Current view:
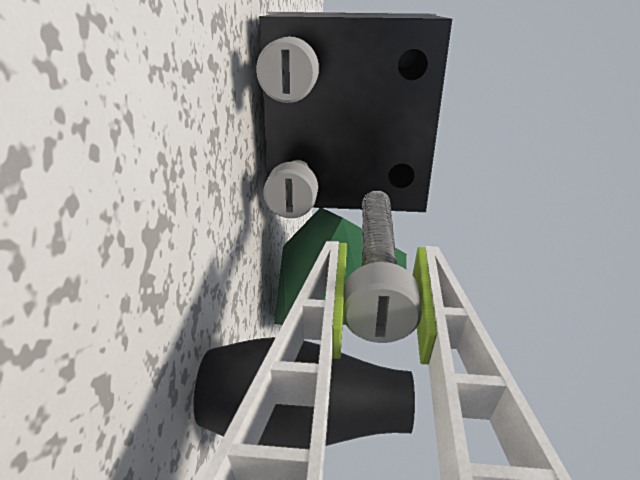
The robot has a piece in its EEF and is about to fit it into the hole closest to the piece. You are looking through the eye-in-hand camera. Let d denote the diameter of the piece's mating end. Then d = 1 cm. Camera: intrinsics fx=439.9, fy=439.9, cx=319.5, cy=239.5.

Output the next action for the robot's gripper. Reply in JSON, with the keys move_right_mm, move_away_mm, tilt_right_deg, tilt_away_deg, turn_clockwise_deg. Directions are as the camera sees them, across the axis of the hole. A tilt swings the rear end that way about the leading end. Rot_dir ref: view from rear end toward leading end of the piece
{"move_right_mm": 10.7, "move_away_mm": 0.4, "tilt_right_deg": 1, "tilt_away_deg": -3, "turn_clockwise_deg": 0}
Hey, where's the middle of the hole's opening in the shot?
(401, 176)
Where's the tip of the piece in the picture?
(376, 202)
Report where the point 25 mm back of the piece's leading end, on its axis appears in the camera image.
(378, 239)
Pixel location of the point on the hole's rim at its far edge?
(402, 188)
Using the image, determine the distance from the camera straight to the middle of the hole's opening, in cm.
18.1 cm
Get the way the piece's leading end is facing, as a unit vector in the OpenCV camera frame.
[0.09, -0.52, 0.85]
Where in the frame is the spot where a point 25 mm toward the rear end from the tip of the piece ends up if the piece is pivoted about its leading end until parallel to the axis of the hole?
(378, 235)
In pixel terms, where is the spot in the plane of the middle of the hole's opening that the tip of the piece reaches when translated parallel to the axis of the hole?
(374, 179)
